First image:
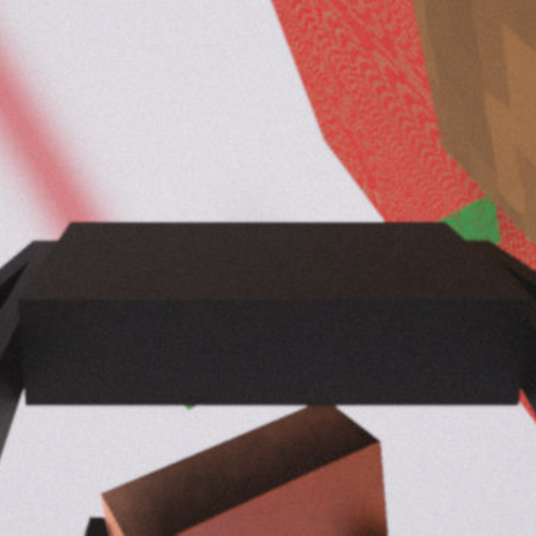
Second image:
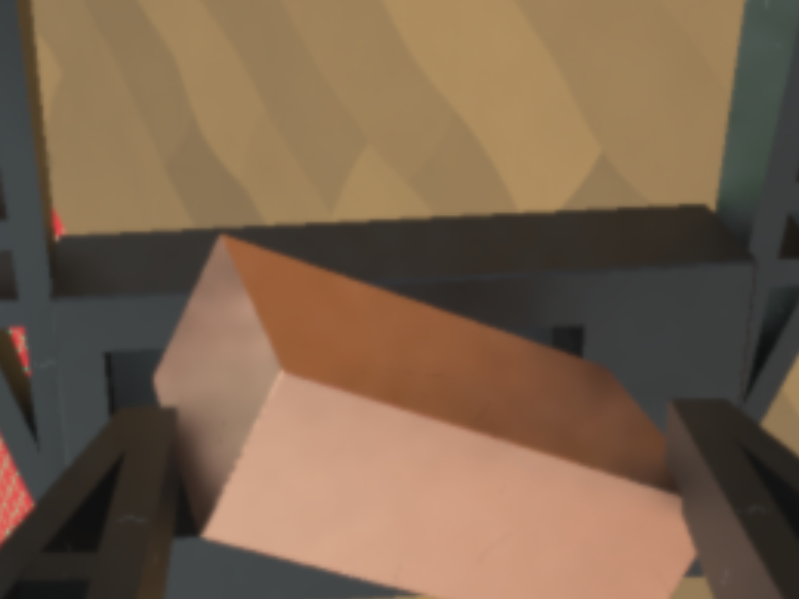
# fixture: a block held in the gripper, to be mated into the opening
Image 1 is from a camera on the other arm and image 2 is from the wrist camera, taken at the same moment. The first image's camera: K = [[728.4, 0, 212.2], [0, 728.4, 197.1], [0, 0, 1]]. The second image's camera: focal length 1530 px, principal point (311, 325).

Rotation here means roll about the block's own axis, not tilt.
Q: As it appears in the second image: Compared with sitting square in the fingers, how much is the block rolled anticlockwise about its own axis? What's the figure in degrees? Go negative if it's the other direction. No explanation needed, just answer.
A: -27
